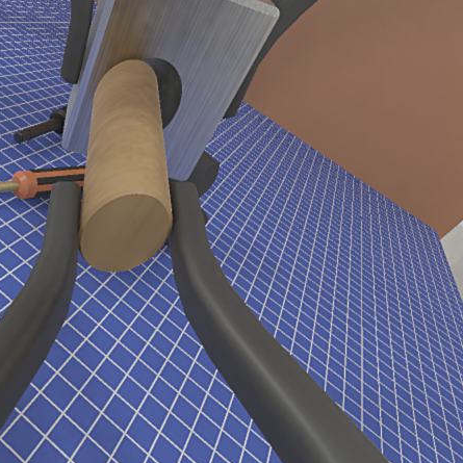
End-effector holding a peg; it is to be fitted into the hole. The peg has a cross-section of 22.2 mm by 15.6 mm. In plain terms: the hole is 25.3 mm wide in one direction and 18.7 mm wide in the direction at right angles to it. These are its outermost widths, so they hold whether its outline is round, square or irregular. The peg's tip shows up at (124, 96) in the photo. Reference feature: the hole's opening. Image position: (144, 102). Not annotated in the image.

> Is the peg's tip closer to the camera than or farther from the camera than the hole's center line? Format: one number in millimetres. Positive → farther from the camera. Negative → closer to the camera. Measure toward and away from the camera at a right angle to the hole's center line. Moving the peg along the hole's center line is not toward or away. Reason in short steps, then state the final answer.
Tip at (124, 96), hole at (144, 102)
Gap along the axis ≈ 0.3 mm
Pushed straight in, it lands at (124, 96)
Its miss has a component of 7.4 px closer to the camera
Scale that way ≈ 3.38 px/mm
Offset = 7.4 / 3.38 = 2.2 mm
Answer: -2.2

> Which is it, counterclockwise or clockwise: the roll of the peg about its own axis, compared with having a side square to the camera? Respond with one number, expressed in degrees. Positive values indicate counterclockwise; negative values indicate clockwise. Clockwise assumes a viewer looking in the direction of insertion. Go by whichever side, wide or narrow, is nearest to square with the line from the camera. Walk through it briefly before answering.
Across its tip, its midline runs from (99, 86) to (149, 106)
Square to the camera, that would run from (97, 96) to (152, 96)
So it's rolled about 25° clockwise
Answer: -25

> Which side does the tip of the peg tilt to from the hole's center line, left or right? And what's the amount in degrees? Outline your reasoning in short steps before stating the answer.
Tip at (124, 96)
50 mm back along its center line: (123, 232)
If it were straight, that would be at (129, 231)
The difference has a component of 6.0 px left
At about 5.57 px/mm, that's 6.0 / 5.57 = 1.1 mm
Its rear end leans asin(1.1 / 50) = 1° that way, so its tip points right
Answer: Right, 1°

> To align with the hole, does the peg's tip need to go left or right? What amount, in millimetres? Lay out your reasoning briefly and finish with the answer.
Tip at (124, 96), hole at (144, 102)
Gap along the axis ≈ 0.3 mm
Pushed straight in, it lands at (124, 96)
Its miss has a component of 19.2 px left
Scale that way ≈ 3.78 px/mm
Offset = 19.2 / 3.78 = 5.1 mm
Answer: Right, 5.1 mm

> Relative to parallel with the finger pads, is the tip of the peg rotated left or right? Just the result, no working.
Right

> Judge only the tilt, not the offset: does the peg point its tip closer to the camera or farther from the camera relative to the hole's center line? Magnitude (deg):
0°

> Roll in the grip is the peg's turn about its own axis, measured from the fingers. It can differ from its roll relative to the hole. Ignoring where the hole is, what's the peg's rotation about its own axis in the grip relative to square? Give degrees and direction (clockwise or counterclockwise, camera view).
24° clockwise

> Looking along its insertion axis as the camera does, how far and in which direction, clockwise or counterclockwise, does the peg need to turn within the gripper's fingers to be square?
It needs to turn 24° counterclockwise in the fingers.

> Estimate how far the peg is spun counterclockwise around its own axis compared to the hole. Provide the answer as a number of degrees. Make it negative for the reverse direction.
-6

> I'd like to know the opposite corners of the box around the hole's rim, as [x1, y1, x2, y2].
[107, 57, 182, 140]
